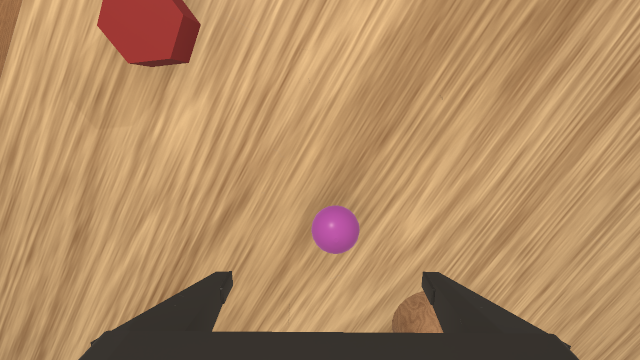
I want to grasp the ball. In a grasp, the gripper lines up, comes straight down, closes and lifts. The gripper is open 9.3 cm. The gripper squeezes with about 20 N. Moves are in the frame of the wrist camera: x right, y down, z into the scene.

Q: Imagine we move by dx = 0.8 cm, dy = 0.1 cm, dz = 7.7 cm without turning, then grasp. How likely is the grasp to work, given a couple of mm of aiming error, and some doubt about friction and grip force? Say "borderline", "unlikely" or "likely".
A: borderline

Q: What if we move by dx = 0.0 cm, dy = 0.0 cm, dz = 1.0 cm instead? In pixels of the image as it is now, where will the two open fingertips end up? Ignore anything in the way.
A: (238, 272) and (415, 272)

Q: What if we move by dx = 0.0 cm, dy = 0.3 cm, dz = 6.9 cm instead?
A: (259, 251) and (390, 252)

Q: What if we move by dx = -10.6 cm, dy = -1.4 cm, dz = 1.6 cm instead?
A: (46, 243) and (215, 243)

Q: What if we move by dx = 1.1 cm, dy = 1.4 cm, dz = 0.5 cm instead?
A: (256, 301) and (439, 302)
